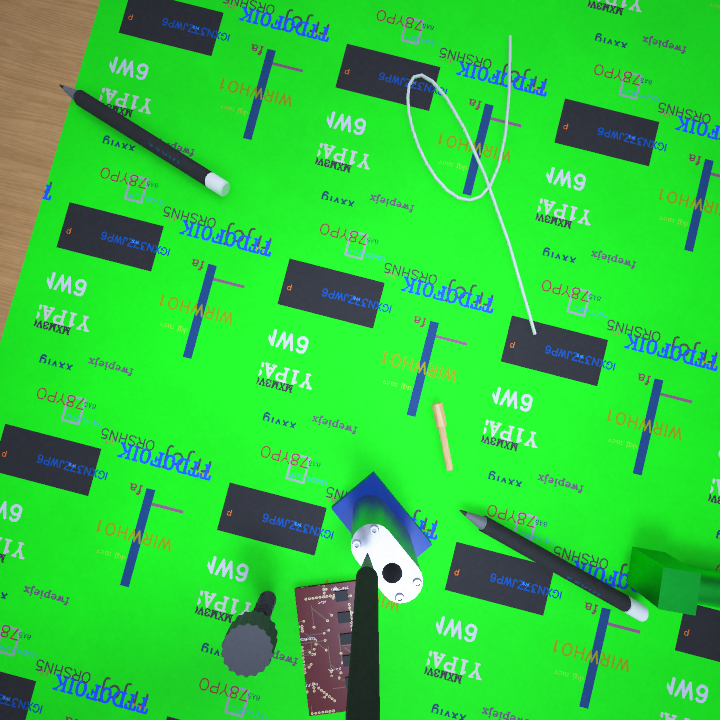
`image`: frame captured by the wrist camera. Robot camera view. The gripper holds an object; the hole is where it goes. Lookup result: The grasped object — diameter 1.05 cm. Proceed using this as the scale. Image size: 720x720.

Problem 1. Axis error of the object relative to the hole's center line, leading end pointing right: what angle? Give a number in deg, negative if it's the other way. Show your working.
Leading end at (367, 554)
50 mm back along its center line: (365, 635)
If it were straight, that would be at (370, 622)
The difference has a component of 6.7 px left
At about 2.59 px/mm, that's 6.7 / 2.59 = 2.6 mm
Its back end leans asin(2.6 / 50) = 3° that way, so its leading end points right
Answer: +3
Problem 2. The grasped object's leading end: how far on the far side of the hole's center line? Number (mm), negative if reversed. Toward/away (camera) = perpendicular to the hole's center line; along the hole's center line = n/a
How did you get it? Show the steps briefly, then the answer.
Leading end at (367, 554), hole at (392, 573)
Gap along the axis ≈ 2.6 mm
Pushed straight in, it lands at (367, 551)
Its miss has a component of 24.1 px toward the camera
Scale that way ≈ 1.9 px/mm
Offset = 24.1 / 1.9 = 12.7 mm
Answer: -12.7
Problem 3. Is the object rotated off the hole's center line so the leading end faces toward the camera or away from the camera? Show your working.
Leading end at (367, 554)
50 mm back along its center line: (365, 635)
If it were straight, that would be at (370, 622)
The difference has a component of 13.5 px away from the camera
At about 2.66 px/mm, that's 13.5 / 2.66 = 5.1 mm
Its back end leans asin(5.1 / 50) = 6° that way, so its leading end points toward the camera
Answer: toward
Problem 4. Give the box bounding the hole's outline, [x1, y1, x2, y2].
[382, 562, 402, 583]
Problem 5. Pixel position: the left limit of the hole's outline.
(382, 574)
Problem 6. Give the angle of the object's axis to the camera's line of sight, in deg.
34°
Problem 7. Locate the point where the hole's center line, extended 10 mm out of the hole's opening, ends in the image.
(394, 584)
